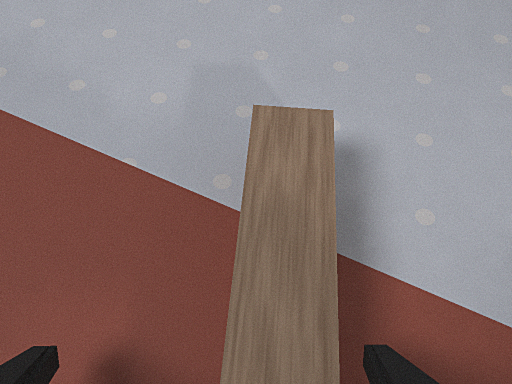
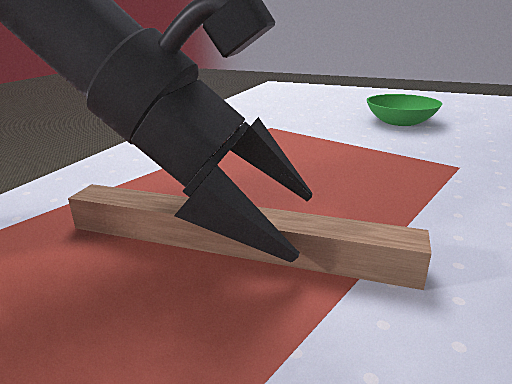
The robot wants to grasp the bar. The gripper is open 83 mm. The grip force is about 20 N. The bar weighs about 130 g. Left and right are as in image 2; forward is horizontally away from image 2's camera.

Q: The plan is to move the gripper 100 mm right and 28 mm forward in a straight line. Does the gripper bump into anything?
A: Yes
